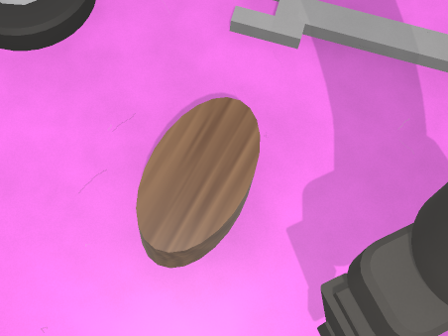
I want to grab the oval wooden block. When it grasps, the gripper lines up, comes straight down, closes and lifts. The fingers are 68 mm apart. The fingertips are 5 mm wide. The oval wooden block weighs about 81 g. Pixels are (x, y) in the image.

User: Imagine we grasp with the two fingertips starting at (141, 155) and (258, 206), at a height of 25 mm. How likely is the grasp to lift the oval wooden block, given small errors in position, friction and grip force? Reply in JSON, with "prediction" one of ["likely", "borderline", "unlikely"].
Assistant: {"prediction": "likely"}
